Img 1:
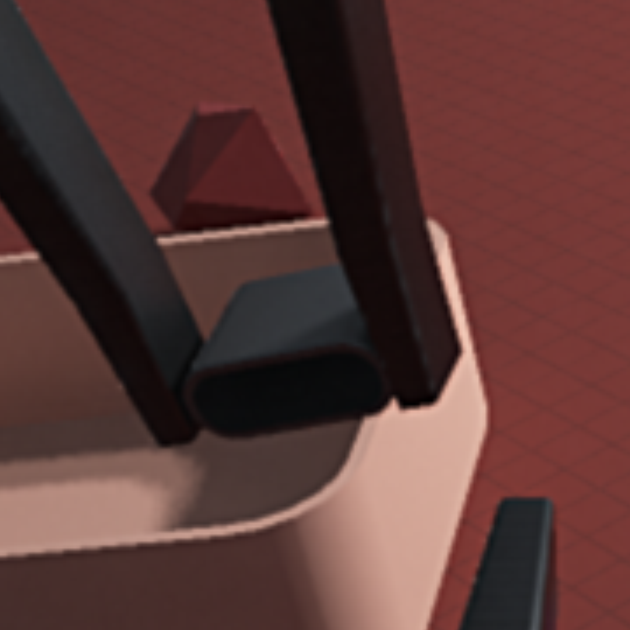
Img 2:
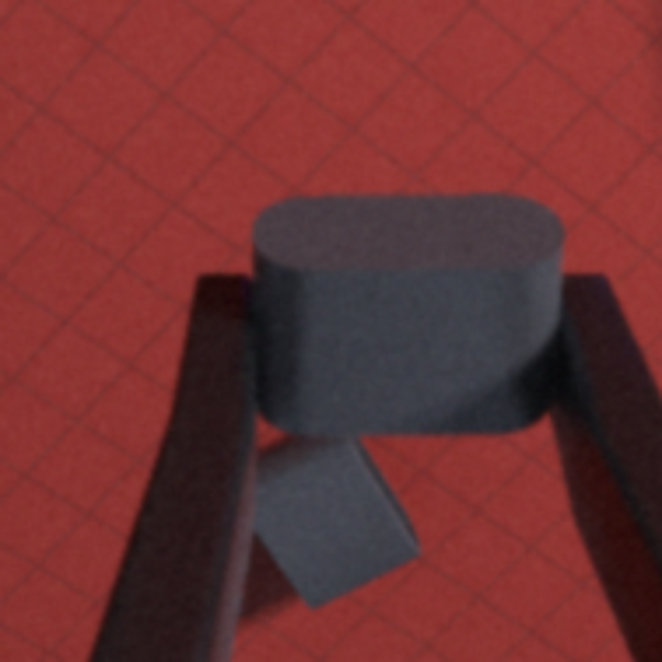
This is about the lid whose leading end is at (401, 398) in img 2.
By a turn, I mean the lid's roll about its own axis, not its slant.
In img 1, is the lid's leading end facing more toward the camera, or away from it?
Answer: toward
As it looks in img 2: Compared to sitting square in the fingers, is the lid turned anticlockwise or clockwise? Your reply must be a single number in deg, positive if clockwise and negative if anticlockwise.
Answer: 1
